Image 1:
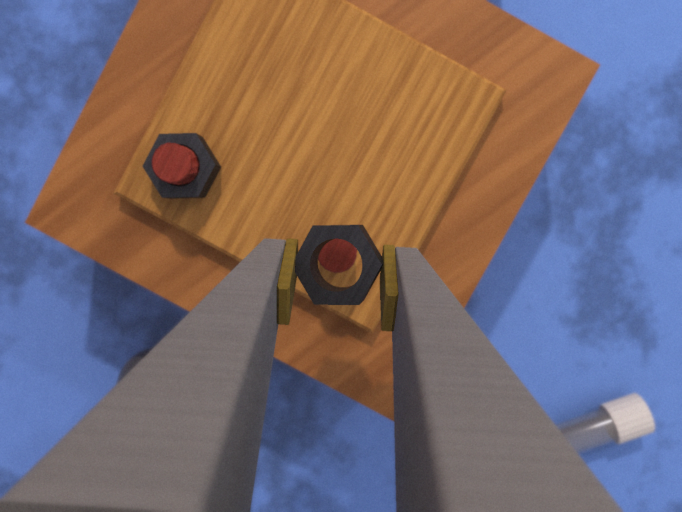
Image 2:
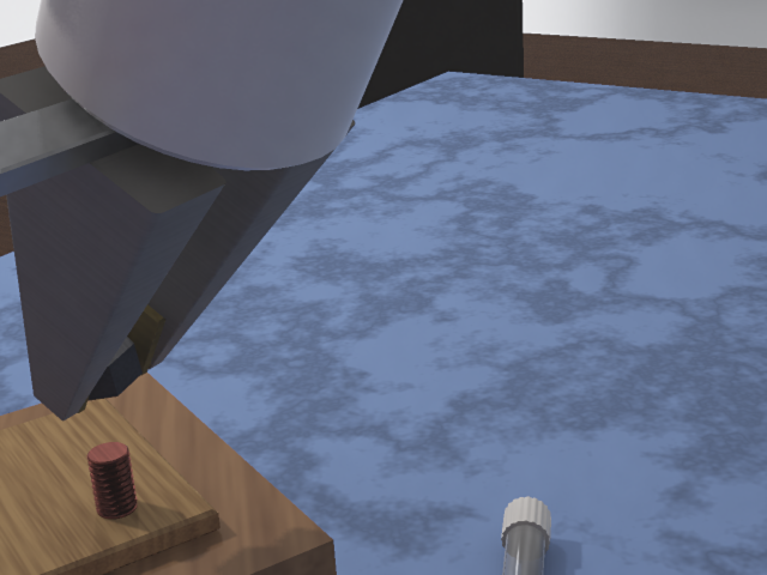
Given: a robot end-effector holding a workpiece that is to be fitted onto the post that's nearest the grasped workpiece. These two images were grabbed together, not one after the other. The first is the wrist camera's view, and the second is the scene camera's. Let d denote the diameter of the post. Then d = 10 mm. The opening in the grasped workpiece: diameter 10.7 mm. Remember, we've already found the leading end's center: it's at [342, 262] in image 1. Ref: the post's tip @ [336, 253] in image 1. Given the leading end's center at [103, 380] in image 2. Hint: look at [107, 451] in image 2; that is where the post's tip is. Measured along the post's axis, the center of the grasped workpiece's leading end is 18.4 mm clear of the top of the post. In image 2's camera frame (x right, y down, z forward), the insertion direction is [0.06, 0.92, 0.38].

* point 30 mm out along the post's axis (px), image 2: [88, 336]
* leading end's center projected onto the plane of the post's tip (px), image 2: [114, 449]

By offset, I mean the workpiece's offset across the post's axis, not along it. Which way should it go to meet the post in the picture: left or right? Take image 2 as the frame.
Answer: Left

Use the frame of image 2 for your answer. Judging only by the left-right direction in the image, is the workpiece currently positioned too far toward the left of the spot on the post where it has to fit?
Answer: No

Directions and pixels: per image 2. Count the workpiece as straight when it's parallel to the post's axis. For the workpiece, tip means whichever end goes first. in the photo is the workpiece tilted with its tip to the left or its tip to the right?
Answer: right

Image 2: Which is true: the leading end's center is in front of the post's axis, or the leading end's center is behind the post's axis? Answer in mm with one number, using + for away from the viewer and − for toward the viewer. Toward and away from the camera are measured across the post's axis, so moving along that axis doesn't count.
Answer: 0.2

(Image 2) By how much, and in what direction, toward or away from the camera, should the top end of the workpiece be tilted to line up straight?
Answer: 6° away from the camera

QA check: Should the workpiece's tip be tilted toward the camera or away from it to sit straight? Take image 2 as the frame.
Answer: The tip should be tilted 6° toward the camera.
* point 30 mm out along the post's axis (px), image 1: [335, 261]
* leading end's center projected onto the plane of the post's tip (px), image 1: [342, 257]
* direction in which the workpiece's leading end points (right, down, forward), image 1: [0.15, -0.05, 0.99]
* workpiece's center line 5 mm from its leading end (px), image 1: [338, 264]

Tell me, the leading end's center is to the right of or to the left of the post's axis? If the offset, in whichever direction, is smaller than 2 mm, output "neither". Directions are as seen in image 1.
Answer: neither

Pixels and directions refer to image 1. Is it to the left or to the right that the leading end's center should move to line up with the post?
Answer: left
